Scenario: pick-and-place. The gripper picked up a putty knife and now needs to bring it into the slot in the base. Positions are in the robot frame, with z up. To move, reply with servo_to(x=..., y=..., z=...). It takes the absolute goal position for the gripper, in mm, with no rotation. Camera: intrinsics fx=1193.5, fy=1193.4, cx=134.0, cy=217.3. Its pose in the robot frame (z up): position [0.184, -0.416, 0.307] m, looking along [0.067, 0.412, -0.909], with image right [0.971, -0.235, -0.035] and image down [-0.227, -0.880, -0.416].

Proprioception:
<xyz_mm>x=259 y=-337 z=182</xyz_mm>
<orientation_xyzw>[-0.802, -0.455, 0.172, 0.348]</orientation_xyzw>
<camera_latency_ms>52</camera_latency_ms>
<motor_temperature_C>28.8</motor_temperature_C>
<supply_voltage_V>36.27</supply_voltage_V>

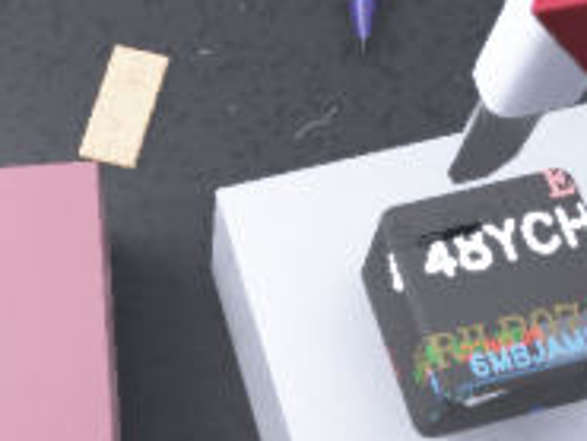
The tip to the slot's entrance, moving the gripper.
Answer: servo_to(x=261, y=-336, z=155)
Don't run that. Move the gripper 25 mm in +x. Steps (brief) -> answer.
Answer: Now at x=259 y=-337 z=182
Move by x=25 y=0 z=0
x: 259 + 25 = 284
y: -337 + 0 = -337
z: 182 + 0 = 182
Answer: servo_to(x=284, y=-337, z=182)
